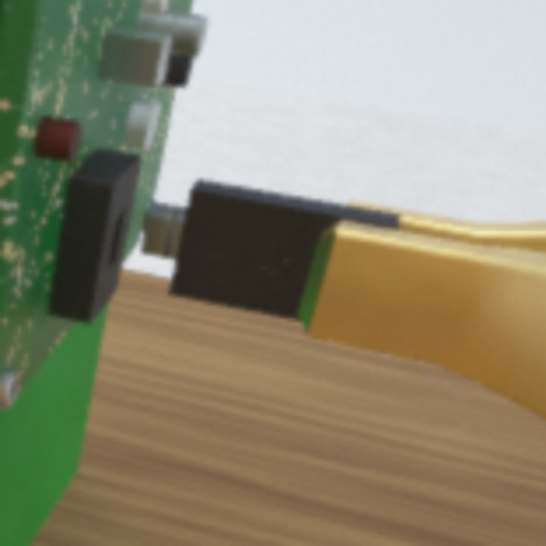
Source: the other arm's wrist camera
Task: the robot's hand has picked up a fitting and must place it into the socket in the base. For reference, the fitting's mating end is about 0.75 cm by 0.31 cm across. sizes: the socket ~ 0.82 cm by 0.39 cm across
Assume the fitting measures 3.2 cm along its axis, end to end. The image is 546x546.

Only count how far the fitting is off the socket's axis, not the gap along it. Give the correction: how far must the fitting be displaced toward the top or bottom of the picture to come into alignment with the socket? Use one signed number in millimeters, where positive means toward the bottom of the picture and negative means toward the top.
+2 mm
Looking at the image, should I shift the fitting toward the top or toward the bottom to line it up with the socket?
Shift it toward the bottom of the image.
